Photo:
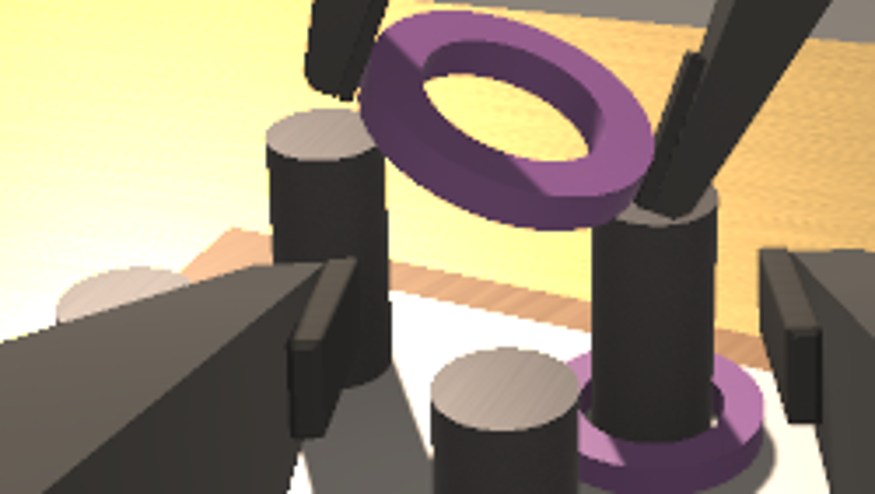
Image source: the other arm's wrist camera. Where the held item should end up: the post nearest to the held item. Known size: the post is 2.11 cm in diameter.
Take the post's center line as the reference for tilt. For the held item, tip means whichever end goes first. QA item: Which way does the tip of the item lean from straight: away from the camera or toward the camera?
The tip leans 9° away from the camera.
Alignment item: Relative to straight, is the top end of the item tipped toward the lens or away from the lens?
The top end is tipped 9° toward the lens.
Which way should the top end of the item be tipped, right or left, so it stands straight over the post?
It should be tipped left.
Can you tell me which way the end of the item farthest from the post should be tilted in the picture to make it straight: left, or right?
Left
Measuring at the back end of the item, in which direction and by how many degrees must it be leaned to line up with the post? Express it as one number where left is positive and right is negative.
+20°
